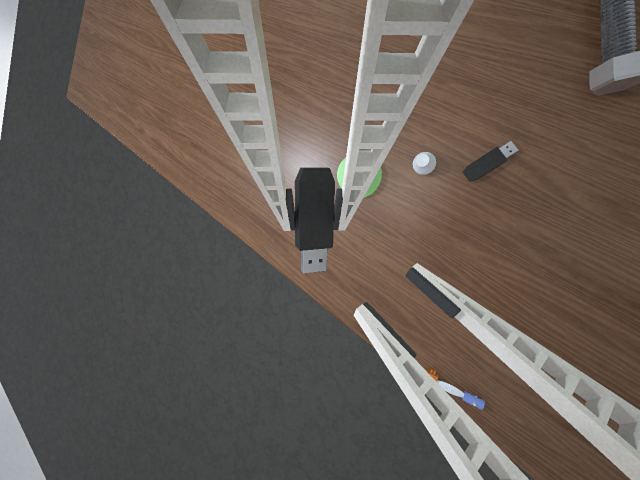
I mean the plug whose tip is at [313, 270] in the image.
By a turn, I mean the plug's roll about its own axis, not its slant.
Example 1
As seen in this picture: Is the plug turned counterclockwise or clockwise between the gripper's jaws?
counterclockwise
